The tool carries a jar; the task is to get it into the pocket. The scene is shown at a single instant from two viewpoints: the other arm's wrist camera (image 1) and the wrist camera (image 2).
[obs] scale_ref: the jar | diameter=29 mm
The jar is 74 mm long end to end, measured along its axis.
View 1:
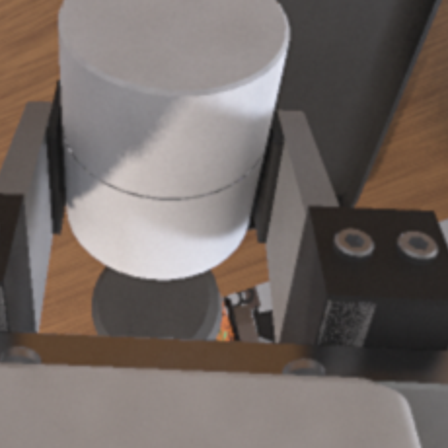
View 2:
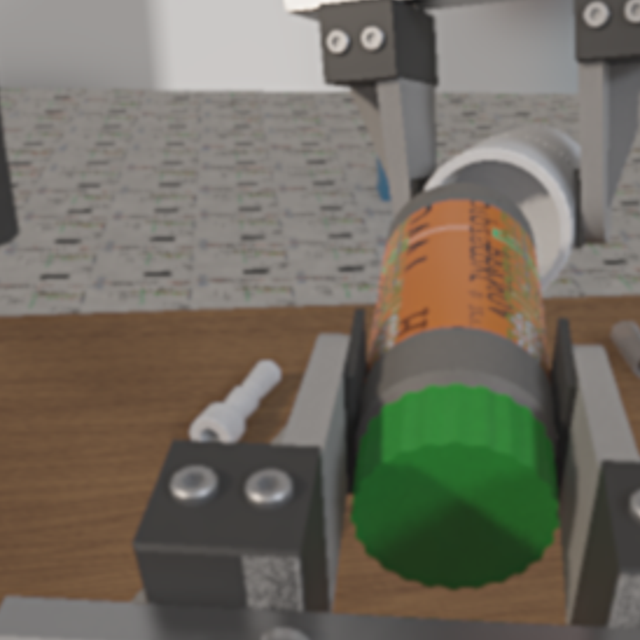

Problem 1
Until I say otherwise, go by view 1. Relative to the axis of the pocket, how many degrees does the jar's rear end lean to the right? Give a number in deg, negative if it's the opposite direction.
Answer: 12

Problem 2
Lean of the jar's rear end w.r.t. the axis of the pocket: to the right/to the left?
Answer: Right

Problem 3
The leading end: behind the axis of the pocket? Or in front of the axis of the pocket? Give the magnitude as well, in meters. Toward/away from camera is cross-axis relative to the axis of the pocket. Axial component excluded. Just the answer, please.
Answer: In front, 0.0031 m

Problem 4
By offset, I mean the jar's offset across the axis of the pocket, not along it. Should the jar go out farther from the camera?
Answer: Yes

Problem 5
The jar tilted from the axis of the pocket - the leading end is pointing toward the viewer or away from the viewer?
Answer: Toward

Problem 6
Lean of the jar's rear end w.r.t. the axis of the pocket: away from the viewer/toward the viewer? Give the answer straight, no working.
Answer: Away
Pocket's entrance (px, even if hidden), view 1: [158, 204]
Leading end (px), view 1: [152, 298]
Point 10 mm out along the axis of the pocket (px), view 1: [155, 236]
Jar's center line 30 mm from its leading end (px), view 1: [173, 334]
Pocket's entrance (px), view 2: [491, 230]
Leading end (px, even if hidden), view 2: [460, 247]
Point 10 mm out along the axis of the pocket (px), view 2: [481, 241]
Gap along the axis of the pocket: 0.0281 m
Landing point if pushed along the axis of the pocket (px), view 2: [492, 216]
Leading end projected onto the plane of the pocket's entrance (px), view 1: [160, 217]
